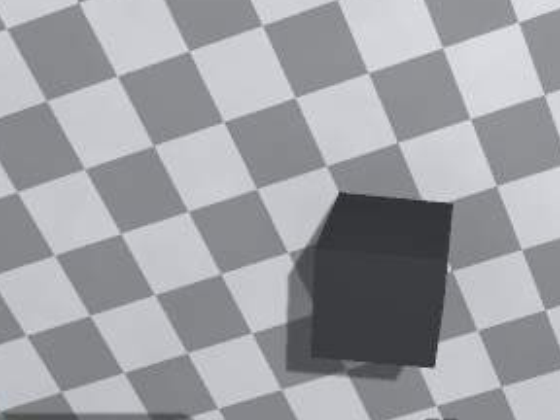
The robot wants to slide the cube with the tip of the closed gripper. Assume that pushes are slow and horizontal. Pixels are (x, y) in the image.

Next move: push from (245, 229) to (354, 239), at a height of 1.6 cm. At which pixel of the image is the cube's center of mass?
(385, 277)

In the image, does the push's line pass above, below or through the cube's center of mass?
Above it

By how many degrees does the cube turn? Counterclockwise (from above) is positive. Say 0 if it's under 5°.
-22
